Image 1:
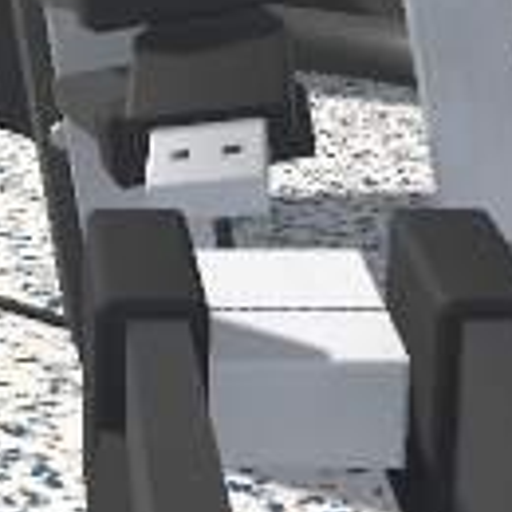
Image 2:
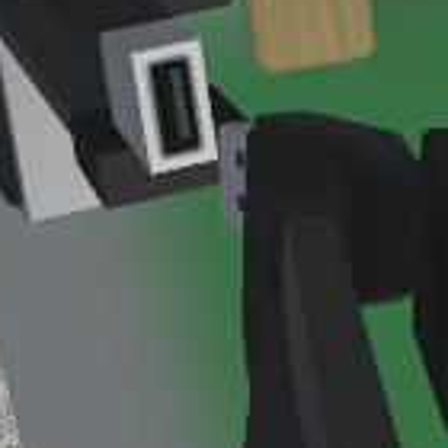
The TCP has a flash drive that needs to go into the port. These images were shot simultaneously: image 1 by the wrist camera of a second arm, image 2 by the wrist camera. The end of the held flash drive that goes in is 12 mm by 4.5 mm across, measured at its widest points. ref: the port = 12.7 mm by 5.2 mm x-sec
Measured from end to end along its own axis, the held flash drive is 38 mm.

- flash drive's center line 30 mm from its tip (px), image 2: (364, 216)
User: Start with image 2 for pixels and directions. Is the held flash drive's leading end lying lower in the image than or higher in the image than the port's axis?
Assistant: lower
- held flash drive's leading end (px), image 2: (236, 172)
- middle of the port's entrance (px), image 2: (175, 106)
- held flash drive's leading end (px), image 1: (208, 200)
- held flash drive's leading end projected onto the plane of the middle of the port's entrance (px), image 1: (230, 276)
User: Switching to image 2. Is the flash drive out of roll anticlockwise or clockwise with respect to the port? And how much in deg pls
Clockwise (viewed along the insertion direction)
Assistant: clockwise, 10°
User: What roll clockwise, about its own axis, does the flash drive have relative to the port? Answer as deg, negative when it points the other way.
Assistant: 10
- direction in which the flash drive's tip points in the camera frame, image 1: [-0.11, 0.38, -0.92]
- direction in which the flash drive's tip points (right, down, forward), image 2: [-0.37, 0.00, 0.93]
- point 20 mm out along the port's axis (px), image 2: (216, 152)
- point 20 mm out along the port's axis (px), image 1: (238, 219)
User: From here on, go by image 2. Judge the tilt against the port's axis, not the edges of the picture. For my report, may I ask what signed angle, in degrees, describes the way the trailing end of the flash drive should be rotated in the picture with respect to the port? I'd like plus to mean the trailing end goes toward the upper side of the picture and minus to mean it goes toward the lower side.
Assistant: -8°
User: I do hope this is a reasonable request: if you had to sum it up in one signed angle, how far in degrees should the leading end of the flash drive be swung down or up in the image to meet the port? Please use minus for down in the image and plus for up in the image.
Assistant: +8°
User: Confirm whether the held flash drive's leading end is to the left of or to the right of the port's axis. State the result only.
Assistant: right
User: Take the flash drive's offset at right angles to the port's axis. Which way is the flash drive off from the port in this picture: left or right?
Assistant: right
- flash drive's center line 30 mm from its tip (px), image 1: (213, 61)
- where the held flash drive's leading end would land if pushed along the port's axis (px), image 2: (193, 125)
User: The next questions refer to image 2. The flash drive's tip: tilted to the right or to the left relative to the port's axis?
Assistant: left
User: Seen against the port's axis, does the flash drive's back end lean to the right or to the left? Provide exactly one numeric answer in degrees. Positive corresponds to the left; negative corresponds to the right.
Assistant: -10
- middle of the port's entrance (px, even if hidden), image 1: (264, 298)
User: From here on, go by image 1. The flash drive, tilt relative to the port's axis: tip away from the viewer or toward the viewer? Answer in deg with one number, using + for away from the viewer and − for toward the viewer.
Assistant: 9
